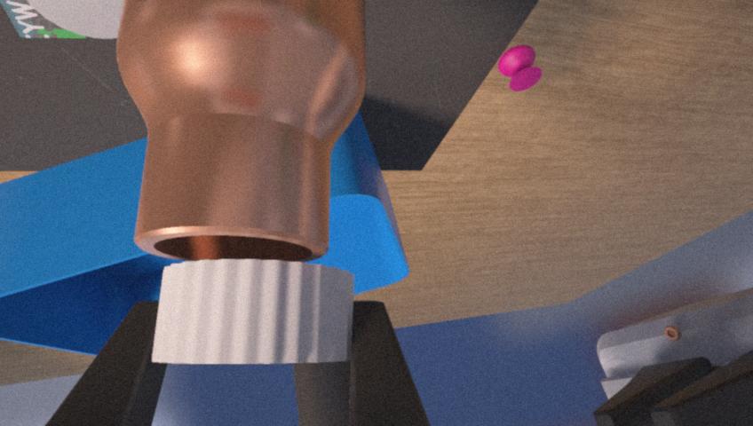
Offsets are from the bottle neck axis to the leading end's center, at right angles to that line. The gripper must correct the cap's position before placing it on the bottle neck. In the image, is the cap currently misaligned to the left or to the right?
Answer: To the right
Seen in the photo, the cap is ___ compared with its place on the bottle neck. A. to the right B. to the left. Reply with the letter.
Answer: A
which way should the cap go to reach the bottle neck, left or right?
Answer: left
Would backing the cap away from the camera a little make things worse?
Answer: Yes
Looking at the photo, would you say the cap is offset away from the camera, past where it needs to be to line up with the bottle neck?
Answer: Yes
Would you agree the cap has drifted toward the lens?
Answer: No
